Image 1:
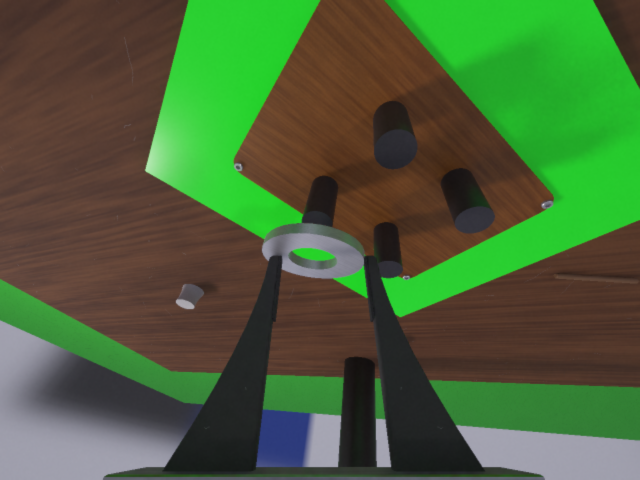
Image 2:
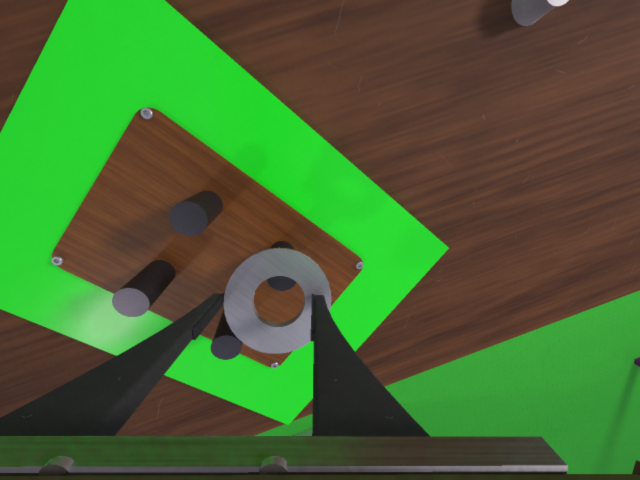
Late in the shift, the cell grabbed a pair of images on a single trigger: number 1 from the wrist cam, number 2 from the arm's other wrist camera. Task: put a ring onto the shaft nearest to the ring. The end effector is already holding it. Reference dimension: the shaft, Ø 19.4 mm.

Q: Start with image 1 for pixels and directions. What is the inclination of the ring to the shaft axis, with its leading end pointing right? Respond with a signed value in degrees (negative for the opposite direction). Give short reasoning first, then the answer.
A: Leading end at [314, 250]
10 mm back along its center line: [311, 267]
If it were straight, that would be at [311, 264]
The difference has a component of 1.1 px right
At about 1.92 px/mm, that's 1.1 / 1.92 = 0.6 mm
Its rear end leans asin(0.6 / 10) = 3° that way, so its leading end points left
Answer: -3

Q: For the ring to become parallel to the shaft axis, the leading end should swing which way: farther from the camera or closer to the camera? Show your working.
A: If it were straight, the ring would be seen about 48° from end-on
It's seen about 64° from end-on
Its rear end leans 64 - 48 = 16° farther from the camera, so its leading end points closer to the camera
Answer: Farther
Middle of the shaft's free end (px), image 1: [316, 223]
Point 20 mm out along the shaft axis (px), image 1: [311, 247]
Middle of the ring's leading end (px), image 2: [279, 298]
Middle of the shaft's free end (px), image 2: [282, 277]
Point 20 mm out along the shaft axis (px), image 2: [282, 294]
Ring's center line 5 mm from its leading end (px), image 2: [279, 301]
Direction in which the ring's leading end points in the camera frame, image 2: [-0.14, -0.04, 0.99]
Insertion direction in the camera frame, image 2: [-0.15, -0.31, 0.94]
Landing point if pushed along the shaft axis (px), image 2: [279, 278]
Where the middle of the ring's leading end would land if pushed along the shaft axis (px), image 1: [319, 222]
